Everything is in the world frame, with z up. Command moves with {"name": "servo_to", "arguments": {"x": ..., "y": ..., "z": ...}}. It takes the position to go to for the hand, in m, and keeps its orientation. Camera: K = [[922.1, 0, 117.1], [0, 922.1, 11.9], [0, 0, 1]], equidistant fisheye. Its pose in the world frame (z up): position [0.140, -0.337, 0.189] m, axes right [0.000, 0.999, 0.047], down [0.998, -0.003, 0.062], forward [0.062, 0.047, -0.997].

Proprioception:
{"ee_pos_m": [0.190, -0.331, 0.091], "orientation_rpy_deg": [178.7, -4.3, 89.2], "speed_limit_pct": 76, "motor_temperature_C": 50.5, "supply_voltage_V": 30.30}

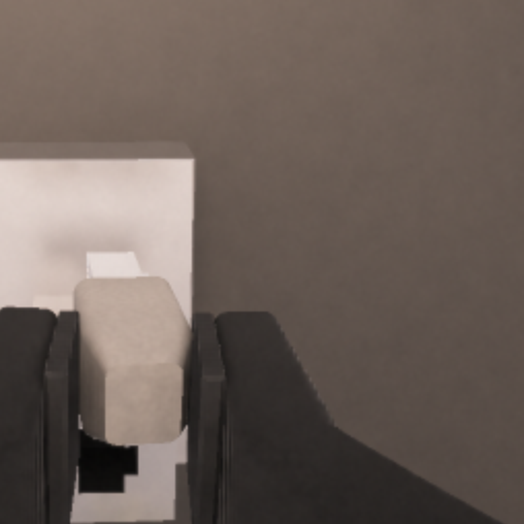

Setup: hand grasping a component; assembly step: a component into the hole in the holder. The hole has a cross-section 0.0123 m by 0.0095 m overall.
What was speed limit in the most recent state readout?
76%
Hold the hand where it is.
{"name": "servo_to", "arguments": {"x": 0.190, "y": -0.331, "z": 0.091}}
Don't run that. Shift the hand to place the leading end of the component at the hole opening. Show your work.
Now at [0.190, -0.331, 0.091]
Move by [0.031, -0.001, -0.002]
x: 0.190 + 0.031 = 0.221
y: -0.331 - 0.001 = -0.332
z: 0.091 - 0.002 = 0.089
So: {"name": "servo_to", "arguments": {"x": 0.221, "y": -0.332, "z": 0.089}}
